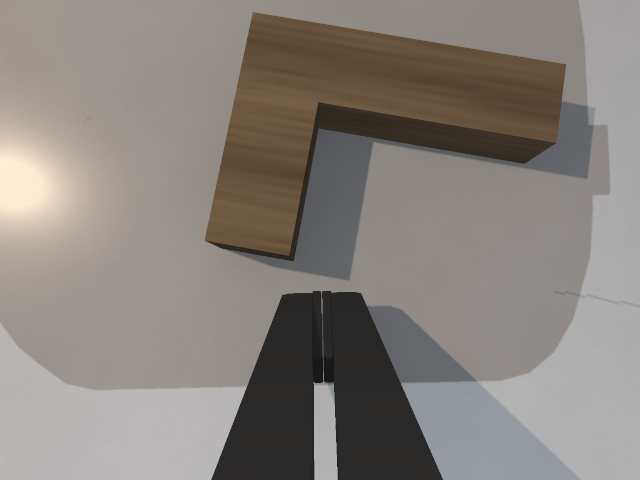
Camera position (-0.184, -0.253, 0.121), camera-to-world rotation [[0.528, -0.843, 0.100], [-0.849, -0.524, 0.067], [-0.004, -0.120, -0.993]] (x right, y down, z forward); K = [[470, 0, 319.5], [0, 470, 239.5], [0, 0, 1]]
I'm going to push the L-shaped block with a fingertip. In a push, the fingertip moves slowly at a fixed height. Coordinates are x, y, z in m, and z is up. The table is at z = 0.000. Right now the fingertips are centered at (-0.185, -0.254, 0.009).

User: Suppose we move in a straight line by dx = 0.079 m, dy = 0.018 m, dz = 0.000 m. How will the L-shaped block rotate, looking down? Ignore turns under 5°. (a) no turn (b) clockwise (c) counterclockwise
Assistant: c
